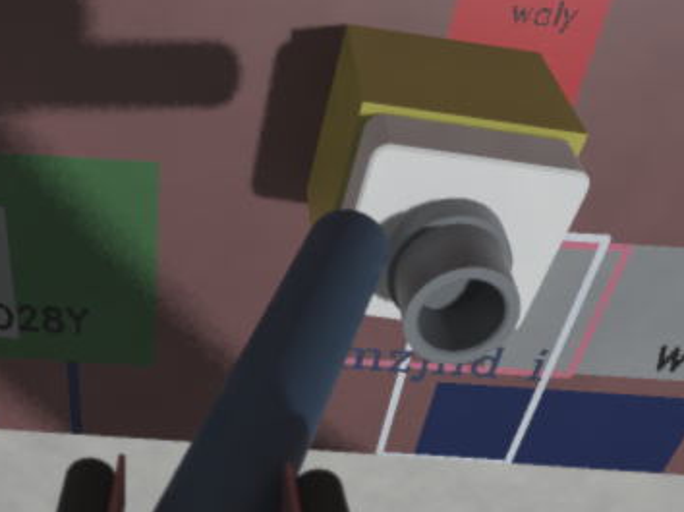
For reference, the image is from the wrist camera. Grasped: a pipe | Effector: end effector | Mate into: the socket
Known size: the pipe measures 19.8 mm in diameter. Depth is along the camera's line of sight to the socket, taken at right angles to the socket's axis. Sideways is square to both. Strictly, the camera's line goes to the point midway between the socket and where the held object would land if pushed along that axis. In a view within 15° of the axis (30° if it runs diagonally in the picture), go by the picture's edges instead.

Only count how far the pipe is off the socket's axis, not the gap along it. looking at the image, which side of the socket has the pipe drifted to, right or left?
left
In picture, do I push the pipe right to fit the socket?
Yes
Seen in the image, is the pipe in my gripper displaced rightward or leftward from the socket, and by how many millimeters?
Leftward, 23.0 mm
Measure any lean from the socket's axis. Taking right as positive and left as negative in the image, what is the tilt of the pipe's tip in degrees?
16°
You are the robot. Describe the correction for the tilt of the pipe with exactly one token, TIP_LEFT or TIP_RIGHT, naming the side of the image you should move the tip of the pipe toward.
TIP_LEFT
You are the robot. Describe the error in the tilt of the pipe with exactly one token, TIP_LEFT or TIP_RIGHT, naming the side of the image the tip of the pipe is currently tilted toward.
TIP_RIGHT
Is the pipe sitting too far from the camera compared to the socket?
No
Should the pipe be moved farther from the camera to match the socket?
Yes
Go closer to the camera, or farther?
Farther.
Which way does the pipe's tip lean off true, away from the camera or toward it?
Away
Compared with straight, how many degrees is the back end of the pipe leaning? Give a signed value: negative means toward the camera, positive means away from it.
-8°
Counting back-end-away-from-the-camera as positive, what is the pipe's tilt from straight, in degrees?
-8 degrees
